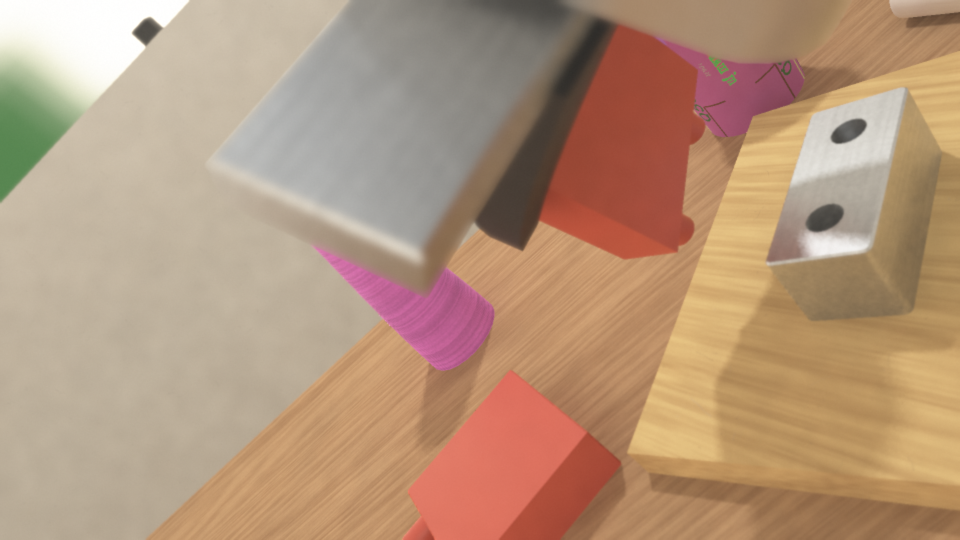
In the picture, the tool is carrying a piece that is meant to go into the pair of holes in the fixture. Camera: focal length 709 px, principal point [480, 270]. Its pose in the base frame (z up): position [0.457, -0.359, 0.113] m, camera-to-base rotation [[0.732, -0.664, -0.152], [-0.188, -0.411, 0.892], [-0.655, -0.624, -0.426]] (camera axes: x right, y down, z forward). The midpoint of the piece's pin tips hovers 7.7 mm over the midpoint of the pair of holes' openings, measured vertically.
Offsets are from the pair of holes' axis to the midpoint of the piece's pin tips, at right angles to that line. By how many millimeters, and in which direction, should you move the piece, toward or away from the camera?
14.4 mm toward the camera
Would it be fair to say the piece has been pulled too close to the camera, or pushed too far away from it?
pushed
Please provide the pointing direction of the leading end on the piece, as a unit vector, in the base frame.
[0.28, 0.24, -0.93]
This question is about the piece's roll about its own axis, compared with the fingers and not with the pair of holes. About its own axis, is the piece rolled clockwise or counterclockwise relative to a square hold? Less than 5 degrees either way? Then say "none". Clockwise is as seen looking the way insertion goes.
none
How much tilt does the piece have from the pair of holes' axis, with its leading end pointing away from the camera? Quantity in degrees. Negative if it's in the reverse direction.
+18
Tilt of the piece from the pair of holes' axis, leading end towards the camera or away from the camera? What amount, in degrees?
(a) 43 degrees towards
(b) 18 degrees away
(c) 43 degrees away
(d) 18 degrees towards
b
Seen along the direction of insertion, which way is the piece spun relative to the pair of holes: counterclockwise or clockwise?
It's spun clockwise.
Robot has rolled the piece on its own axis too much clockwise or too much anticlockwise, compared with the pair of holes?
clockwise
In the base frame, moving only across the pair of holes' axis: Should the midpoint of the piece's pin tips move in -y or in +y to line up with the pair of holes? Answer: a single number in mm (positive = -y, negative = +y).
+19.6
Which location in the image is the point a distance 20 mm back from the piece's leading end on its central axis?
[625, 143]
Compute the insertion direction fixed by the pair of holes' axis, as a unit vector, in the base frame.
[0.00, 0.00, -1.00]
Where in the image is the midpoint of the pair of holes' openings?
[836, 172]
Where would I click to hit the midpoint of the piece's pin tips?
[688, 181]
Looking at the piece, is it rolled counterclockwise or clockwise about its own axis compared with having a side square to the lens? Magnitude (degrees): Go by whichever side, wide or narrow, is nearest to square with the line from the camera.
35 degrees counterclockwise
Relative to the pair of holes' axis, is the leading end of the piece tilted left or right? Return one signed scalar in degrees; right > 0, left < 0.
+12
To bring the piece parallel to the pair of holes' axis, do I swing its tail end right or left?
right
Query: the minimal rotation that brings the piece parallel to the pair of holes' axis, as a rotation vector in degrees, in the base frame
[-14, 17, 0]
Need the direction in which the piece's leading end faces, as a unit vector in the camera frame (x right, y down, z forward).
[0.77, 0.29, 0.57]
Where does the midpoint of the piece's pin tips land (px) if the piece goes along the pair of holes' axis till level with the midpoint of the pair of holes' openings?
[707, 205]
